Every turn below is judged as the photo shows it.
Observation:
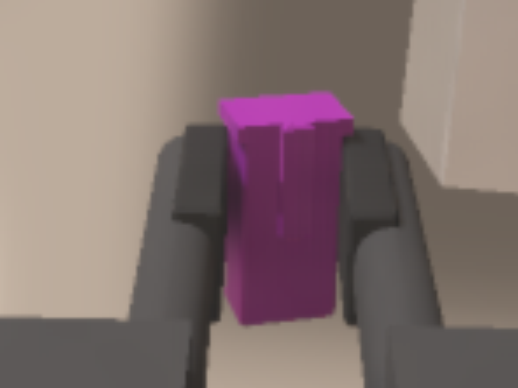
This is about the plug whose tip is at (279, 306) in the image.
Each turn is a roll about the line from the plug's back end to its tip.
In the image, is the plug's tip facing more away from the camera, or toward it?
away
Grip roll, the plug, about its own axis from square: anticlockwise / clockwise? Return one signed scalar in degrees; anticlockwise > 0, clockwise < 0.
16
